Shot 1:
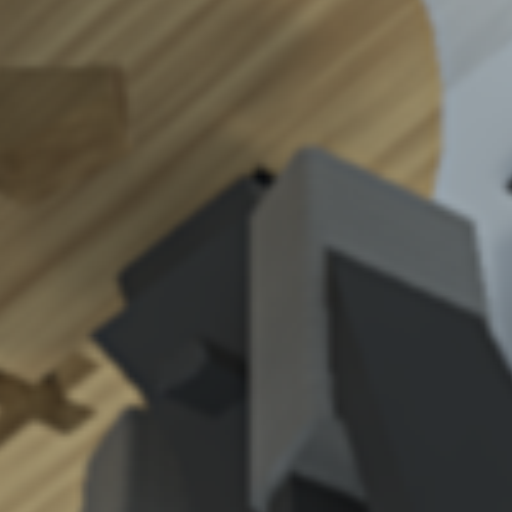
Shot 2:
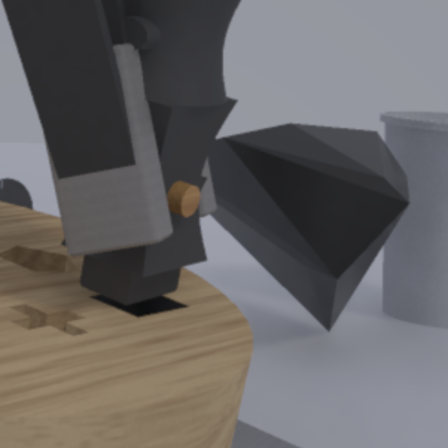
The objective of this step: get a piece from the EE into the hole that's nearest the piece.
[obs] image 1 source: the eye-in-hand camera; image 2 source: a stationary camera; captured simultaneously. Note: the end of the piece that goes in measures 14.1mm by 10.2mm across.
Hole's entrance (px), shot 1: [231, 243]
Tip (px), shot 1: [216, 243]
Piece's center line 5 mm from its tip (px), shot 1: [234, 291]
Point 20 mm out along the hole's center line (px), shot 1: [317, 433]
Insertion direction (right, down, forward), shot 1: [-0.33, -0.76, 0.55]
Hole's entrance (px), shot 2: [139, 301]
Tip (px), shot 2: [128, 289]
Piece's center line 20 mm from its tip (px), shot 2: [148, 174]
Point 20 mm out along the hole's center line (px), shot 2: [162, 186]
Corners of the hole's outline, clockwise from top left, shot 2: [88, 296], [141, 286], [190, 306], [138, 317]
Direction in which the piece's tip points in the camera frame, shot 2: [-0.15, 0.91, 0.38]
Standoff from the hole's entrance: 1.3 mm
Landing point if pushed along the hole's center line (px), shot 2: [127, 296]
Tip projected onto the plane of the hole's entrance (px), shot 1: [211, 232]
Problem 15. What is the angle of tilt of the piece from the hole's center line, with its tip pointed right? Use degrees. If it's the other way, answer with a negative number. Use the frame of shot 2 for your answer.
1.3
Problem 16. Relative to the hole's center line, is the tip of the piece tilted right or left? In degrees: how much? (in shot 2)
1.3 degrees right
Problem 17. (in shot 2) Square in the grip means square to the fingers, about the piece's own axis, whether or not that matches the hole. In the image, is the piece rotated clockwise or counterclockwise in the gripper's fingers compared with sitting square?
clockwise
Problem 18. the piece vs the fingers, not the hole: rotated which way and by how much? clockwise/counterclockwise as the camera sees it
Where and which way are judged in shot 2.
clockwise, 19.6°
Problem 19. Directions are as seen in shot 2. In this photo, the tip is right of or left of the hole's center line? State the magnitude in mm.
2.3 mm left
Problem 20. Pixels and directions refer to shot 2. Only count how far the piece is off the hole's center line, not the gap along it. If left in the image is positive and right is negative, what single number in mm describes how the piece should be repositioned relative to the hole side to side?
-2.3 mm
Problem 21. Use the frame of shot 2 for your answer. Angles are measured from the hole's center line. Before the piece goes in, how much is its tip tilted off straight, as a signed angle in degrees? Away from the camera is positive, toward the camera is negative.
+2.3°
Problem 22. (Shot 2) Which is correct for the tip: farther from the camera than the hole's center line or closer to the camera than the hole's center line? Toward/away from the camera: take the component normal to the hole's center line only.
Farther
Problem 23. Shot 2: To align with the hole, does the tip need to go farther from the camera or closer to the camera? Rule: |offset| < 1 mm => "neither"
Closer
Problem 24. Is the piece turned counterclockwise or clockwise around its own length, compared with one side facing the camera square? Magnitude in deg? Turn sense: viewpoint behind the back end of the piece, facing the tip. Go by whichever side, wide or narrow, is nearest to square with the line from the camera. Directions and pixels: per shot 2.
35.0 degrees clockwise
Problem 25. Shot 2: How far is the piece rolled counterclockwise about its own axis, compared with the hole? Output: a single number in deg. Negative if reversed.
0.9
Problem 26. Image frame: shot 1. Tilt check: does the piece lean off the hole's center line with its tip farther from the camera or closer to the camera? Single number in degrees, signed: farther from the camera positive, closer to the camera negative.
-1.2
